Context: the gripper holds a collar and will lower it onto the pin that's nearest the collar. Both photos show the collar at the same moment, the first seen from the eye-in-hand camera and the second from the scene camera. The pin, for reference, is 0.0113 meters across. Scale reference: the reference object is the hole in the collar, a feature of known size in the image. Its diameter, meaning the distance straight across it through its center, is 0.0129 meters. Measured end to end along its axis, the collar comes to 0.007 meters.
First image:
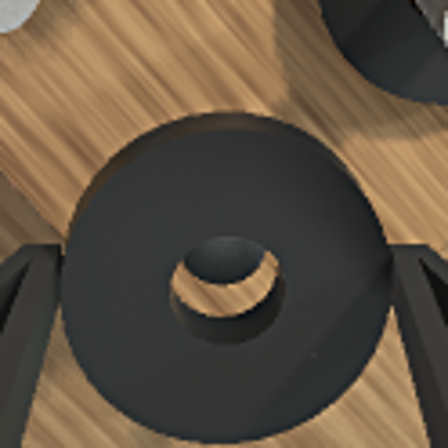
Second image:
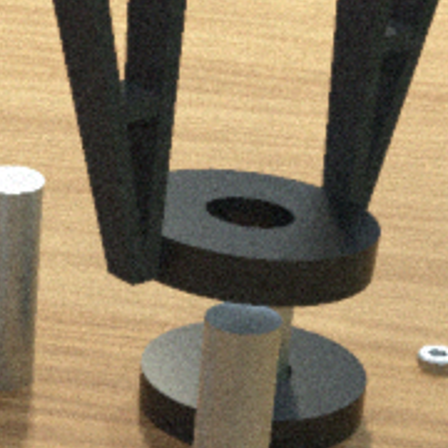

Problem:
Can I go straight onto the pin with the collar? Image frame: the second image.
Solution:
Not yet. Swing the collar's rear end 3° left and 4° closer to the camera, pivoting on its leading end. Shift the collar 0.8 mm right and 1.0 mm closer to the camera. Then slide it straight on.
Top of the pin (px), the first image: [222, 243]
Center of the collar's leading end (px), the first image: [222, 264]
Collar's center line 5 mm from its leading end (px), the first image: [226, 283]
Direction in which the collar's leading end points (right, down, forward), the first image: [-0.08, -0.19, 0.98]
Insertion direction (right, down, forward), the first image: [0.00, -0.20, 0.98]
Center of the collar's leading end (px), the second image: [243, 258]
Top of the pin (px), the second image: [243, 318]
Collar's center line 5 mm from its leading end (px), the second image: [248, 225]
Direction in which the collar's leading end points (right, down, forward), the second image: [-0.10, 0.90, 0.42]
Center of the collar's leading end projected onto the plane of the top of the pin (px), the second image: [237, 314]
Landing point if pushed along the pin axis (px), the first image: [223, 233]
